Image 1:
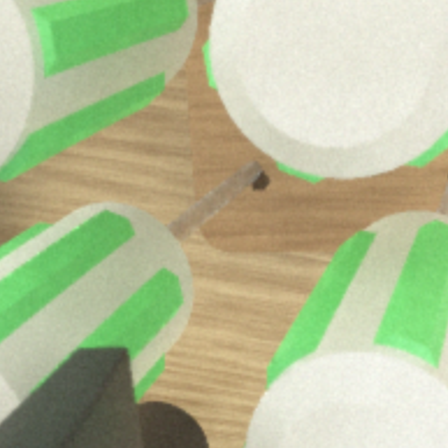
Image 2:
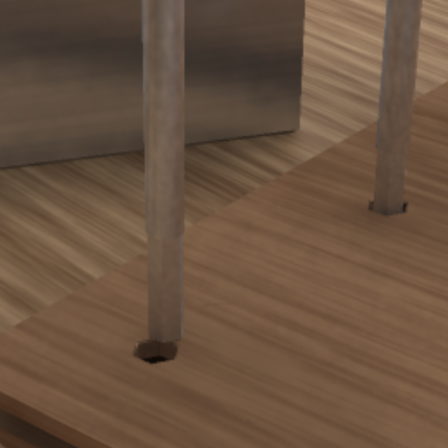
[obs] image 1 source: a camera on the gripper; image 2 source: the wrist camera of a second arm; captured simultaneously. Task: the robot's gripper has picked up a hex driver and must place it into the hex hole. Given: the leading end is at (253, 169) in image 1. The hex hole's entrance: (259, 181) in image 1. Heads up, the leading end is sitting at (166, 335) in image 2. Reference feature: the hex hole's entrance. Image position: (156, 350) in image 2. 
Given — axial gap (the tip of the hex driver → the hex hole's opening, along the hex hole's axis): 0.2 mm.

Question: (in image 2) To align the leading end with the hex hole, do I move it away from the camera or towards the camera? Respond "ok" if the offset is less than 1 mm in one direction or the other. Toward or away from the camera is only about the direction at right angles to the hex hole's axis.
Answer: Towards
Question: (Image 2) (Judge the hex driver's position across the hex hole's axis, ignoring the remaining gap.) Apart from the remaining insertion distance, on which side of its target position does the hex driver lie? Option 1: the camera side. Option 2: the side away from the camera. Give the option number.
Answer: 2
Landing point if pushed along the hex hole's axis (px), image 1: (254, 168)
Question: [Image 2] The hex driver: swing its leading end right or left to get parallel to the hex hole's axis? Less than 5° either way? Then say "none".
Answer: none
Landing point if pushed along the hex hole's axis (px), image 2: (166, 337)
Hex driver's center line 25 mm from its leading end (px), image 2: (163, 56)
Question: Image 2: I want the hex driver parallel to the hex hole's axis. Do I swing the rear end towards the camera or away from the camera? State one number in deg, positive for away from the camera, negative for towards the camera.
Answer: -1
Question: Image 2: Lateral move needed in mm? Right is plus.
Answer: -1 mm
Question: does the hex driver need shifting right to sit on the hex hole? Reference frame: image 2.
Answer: no
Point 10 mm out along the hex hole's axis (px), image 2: (155, 246)
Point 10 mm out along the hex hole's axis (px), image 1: (244, 194)
